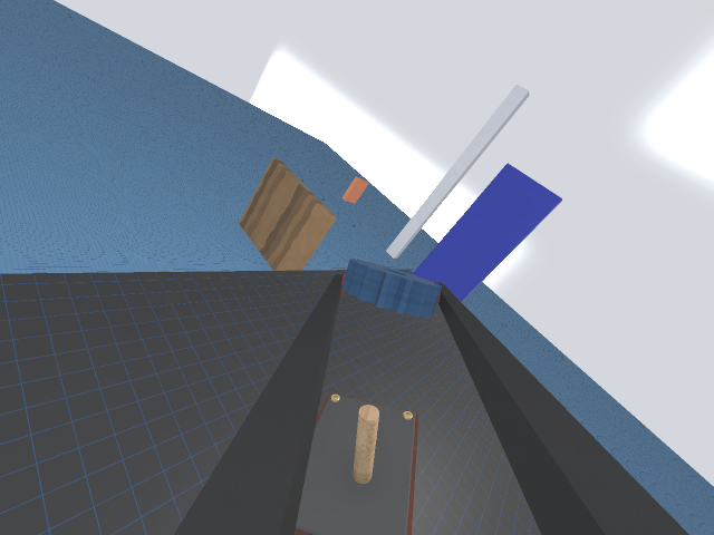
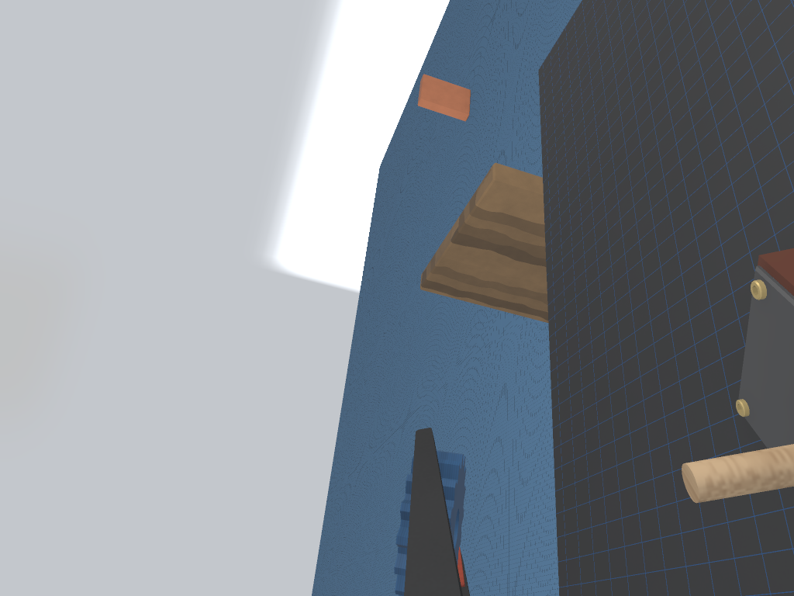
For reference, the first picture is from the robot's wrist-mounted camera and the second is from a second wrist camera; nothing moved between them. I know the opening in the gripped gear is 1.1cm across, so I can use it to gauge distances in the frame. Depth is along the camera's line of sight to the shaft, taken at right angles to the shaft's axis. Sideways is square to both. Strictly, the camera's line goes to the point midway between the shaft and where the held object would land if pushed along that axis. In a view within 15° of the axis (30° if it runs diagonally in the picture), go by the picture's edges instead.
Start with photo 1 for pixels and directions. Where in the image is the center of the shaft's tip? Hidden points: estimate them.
[369, 412]
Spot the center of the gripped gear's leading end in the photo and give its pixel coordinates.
[386, 300]
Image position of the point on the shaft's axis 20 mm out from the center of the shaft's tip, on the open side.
[372, 380]
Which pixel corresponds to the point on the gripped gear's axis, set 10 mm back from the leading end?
[393, 278]
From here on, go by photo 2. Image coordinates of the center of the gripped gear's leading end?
[456, 529]
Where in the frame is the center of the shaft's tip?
[690, 483]
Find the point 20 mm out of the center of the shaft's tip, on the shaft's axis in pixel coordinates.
[618, 495]
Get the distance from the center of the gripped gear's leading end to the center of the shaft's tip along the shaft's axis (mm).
66.2 mm
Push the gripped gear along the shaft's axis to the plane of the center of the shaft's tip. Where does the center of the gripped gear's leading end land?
[696, 487]
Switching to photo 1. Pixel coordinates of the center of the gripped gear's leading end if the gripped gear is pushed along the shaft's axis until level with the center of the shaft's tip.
[372, 418]
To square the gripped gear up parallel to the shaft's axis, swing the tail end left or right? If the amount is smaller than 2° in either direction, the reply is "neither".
left
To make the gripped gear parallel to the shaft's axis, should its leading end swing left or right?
right
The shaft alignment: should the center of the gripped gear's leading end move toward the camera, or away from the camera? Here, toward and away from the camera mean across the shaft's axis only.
away
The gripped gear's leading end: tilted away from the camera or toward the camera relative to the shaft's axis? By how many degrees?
toward, 15°
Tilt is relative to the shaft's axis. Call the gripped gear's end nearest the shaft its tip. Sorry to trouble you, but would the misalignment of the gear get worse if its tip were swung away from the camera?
No
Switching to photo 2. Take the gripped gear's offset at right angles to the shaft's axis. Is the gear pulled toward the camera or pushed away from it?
pulled
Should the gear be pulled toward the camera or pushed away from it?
pushed
